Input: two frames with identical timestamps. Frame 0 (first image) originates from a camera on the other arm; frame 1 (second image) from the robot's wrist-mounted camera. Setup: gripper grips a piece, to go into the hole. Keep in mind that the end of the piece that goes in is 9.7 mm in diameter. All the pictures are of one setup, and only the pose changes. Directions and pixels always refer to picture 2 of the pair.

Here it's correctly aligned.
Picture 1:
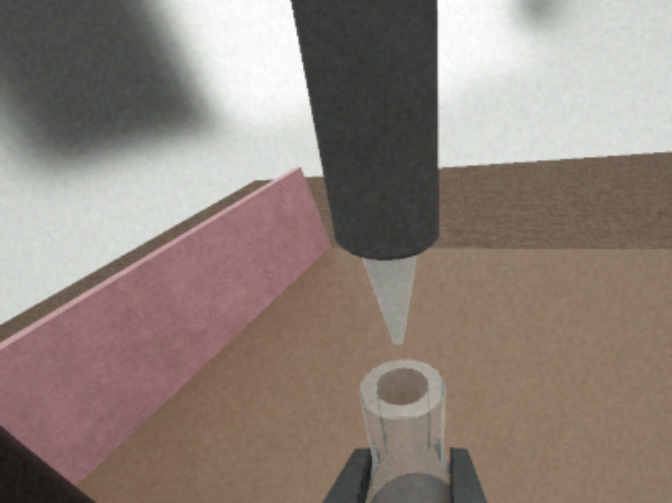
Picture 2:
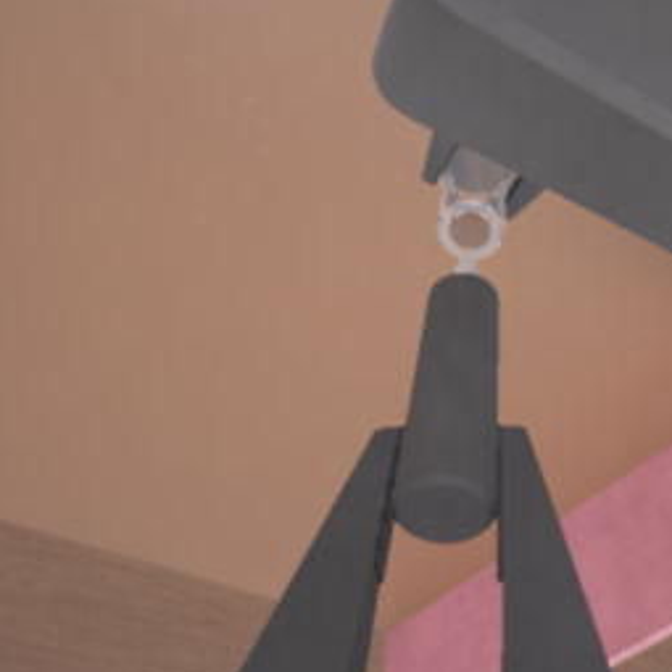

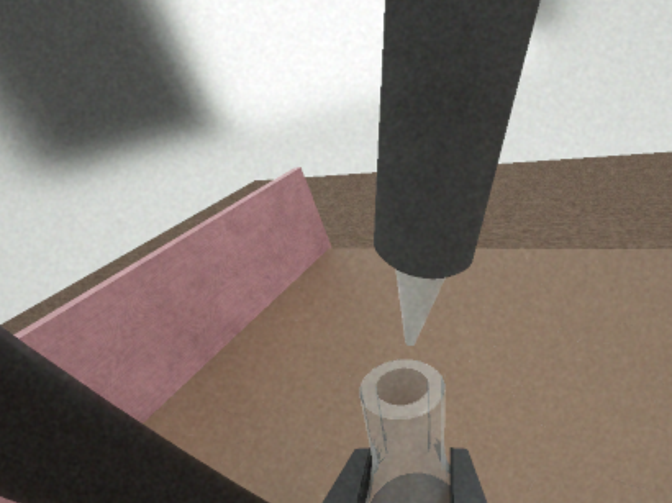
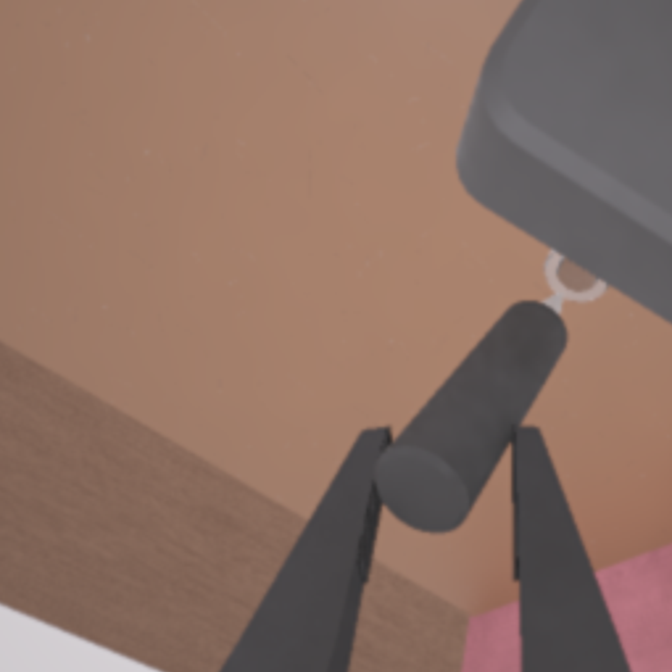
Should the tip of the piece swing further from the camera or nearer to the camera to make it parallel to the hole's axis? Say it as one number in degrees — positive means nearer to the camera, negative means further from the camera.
8.3
